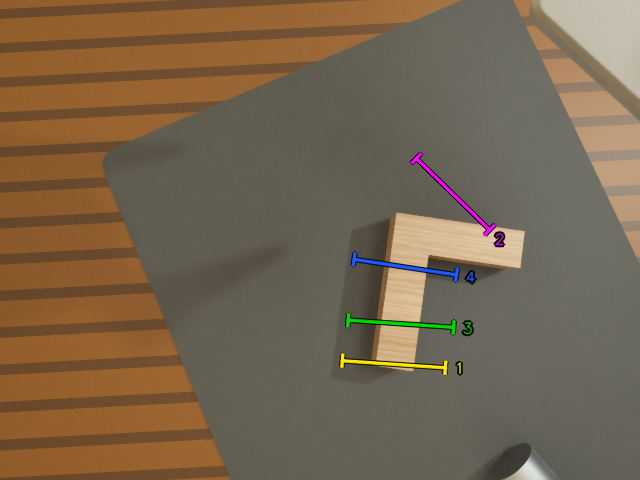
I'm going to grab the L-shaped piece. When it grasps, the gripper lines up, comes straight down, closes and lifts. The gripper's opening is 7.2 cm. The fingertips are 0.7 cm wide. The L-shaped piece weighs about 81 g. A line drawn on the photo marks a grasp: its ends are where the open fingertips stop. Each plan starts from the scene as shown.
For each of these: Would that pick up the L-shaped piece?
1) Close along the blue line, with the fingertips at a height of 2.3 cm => Yes
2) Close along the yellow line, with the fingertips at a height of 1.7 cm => Yes
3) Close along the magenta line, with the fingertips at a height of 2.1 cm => No
